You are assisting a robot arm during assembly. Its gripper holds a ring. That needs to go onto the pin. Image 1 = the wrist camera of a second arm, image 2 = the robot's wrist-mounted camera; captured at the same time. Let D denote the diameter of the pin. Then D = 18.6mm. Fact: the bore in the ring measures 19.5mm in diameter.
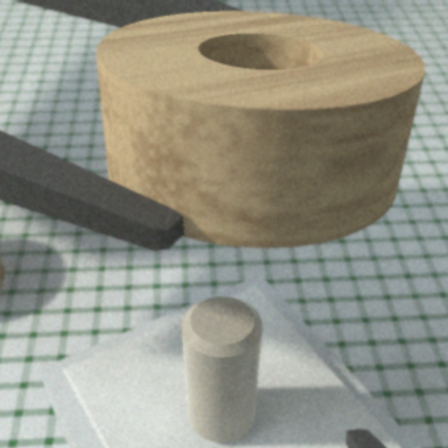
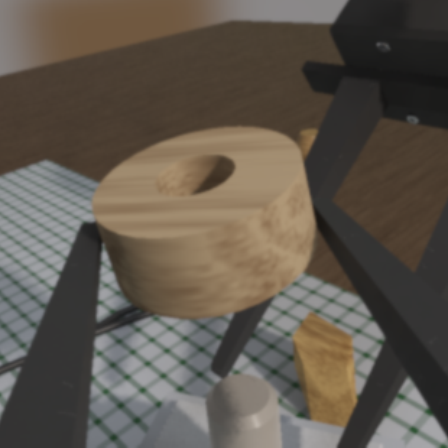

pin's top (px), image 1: (222, 319)
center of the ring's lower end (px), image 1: (252, 172)
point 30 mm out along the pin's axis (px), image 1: (223, 214)
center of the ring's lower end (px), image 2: (214, 246)
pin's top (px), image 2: (240, 394)
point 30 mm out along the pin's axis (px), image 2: (230, 291)
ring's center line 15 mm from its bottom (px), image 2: (200, 194)
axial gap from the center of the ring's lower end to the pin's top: 40 mm
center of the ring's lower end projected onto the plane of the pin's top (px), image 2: (229, 382)
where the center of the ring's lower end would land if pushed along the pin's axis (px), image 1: (245, 321)
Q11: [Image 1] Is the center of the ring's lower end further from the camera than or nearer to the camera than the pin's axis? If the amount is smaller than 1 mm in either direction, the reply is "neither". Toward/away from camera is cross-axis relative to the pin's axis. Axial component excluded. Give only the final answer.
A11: neither
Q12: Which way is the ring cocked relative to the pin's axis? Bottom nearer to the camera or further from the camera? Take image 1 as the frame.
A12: nearer
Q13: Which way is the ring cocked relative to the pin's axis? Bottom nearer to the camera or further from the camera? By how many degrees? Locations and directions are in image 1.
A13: 9 deg nearer
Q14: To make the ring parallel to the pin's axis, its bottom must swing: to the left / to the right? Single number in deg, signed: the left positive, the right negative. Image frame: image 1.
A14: -1
